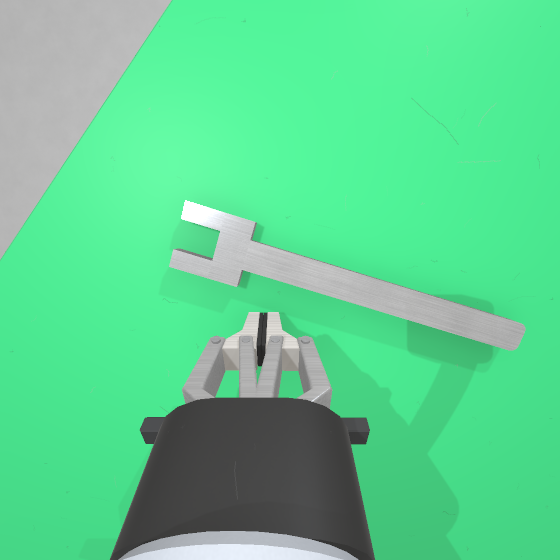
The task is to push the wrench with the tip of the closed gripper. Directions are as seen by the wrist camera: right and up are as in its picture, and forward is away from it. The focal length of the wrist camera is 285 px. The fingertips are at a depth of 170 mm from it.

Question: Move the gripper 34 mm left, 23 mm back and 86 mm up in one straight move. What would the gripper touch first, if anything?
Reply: The wrench

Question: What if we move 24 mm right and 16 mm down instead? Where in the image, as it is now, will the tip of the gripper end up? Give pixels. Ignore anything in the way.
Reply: [304, 350]
